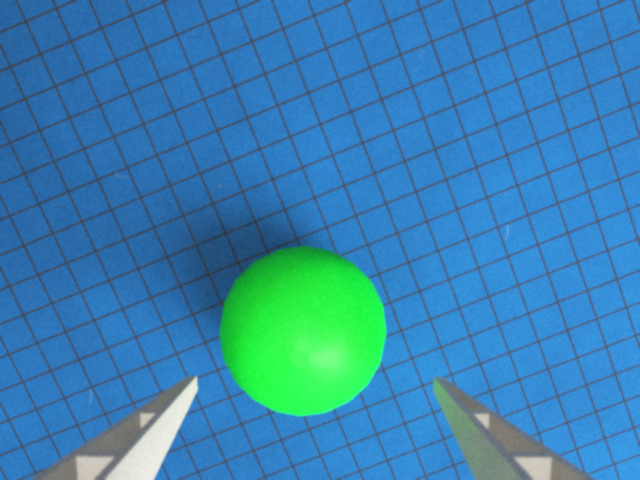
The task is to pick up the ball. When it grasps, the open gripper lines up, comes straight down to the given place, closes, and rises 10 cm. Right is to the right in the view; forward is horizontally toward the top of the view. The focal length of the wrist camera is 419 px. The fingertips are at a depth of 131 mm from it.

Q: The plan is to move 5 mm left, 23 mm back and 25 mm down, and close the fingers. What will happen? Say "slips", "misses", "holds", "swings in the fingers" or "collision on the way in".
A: slips
